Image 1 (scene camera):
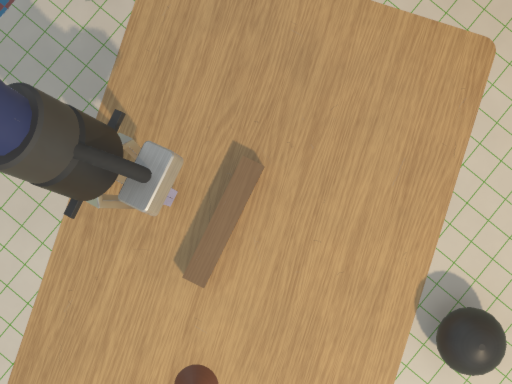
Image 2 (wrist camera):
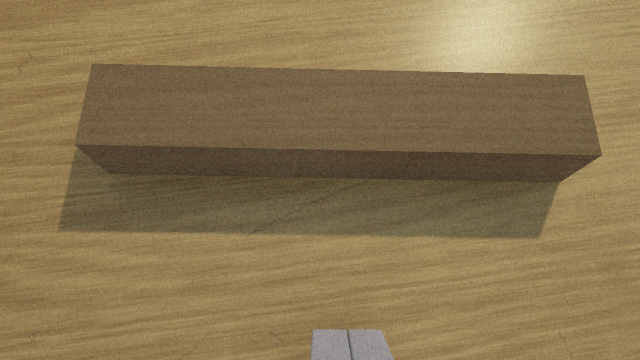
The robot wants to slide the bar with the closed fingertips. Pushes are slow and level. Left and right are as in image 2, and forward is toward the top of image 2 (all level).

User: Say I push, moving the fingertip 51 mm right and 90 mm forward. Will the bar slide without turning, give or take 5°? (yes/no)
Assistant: no
